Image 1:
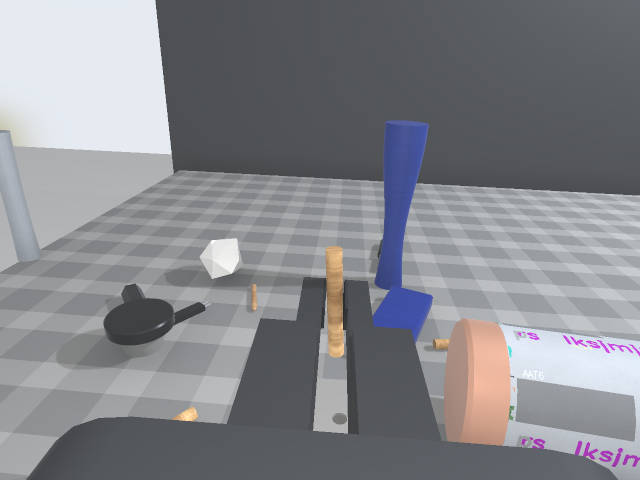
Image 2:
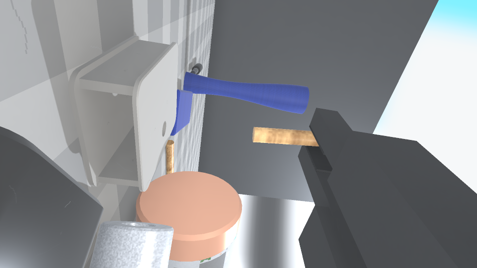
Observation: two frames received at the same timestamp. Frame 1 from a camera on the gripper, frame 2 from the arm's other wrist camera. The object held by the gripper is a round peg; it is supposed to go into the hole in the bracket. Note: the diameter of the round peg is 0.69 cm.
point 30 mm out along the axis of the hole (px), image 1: (343, 369)
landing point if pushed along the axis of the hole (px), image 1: (331, 419)
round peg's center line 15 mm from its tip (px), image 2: (286, 136)
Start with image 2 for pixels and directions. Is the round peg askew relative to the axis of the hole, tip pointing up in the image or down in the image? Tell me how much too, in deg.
4° down
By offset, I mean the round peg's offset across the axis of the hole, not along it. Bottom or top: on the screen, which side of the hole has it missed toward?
top
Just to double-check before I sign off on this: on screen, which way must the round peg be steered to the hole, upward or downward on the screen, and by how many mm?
Downward, 3 mm
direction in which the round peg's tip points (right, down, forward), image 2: [-1.00, -0.07, -0.06]
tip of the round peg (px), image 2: (253, 134)
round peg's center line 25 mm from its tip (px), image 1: (335, 303)
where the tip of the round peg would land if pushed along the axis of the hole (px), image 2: (163, 122)
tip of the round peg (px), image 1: (336, 352)
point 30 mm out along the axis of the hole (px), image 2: (230, 137)
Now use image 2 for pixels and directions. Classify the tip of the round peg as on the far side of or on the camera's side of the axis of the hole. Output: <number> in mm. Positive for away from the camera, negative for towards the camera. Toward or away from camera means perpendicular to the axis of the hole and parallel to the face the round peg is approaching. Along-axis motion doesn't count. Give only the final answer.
-3
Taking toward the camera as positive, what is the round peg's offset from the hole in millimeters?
3 mm
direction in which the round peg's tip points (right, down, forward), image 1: [0.03, 0.93, 0.38]
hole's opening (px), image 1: (339, 418)
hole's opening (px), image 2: (164, 128)
